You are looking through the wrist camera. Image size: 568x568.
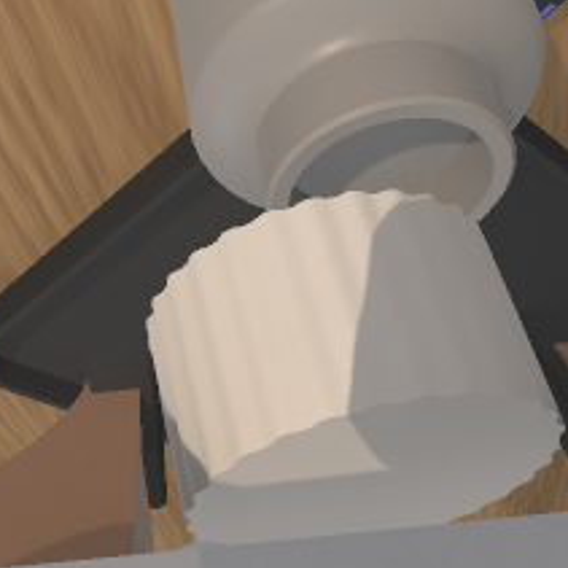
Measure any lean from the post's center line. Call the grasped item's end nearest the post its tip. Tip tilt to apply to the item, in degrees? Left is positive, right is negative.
-4°
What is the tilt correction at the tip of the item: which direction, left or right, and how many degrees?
Right, 4°
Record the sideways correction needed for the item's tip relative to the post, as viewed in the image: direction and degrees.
Right, 4°
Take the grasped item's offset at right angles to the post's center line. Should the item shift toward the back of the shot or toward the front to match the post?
Toward the back
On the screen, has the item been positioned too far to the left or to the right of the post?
It has been positioned too far to the left.
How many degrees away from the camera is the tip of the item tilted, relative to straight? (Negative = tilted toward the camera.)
-3°
